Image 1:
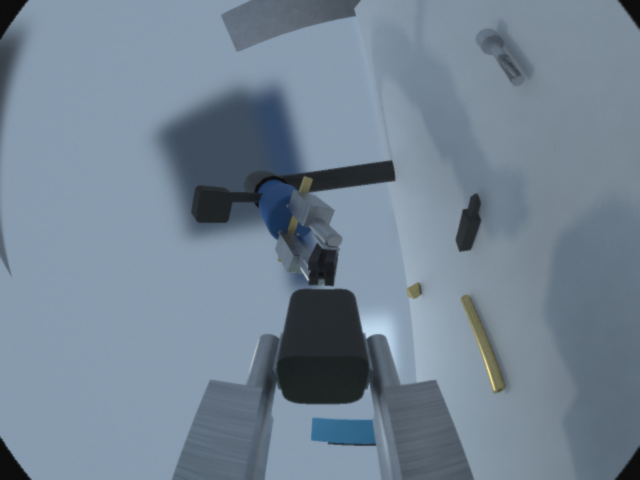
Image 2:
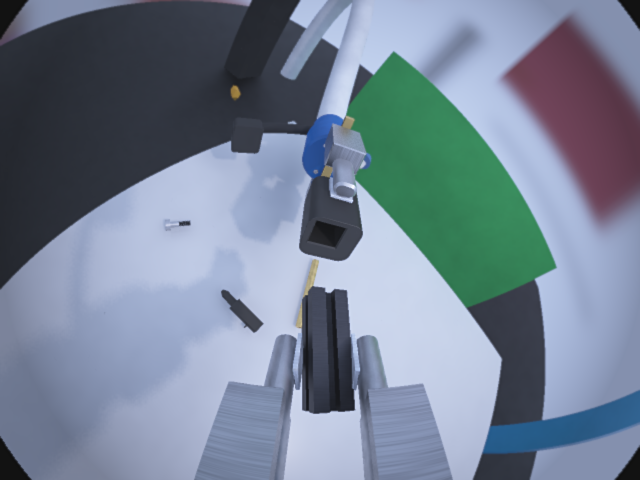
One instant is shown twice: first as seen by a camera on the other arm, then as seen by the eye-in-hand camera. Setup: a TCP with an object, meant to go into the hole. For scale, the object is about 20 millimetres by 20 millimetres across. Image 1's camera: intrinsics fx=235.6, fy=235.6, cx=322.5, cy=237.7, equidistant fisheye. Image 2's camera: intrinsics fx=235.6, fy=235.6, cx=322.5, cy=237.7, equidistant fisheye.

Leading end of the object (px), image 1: (321, 274)
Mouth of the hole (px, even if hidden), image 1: (315, 309)
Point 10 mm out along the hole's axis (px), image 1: (315, 300)
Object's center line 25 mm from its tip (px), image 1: (324, 262)
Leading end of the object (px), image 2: (323, 295)
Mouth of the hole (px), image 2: (326, 235)
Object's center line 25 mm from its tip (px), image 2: (325, 338)
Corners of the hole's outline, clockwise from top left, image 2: (316, 221), (345, 229), (334, 248), (307, 241)
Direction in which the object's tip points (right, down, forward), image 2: [-0.03, -0.80, 0.59]
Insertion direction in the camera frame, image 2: [0.02, -0.72, 0.70]
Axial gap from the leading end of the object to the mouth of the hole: 44.4 mm
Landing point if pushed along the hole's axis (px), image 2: (324, 238)
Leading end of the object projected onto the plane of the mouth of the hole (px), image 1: (320, 309)
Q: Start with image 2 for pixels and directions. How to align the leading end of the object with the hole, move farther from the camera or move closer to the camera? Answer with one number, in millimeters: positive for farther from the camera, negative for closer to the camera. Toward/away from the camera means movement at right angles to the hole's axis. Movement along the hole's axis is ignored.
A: -2.8
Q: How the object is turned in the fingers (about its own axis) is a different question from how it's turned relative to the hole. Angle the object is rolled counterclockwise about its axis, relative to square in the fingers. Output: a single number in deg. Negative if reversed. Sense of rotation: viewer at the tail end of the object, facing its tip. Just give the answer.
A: -20
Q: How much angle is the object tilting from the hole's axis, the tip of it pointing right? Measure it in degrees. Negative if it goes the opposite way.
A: -3
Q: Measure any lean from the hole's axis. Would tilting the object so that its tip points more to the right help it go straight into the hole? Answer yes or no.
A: yes
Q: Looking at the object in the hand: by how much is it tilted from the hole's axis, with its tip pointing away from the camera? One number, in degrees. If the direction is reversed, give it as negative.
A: -8
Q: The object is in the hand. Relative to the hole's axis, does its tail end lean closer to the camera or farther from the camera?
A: Farther
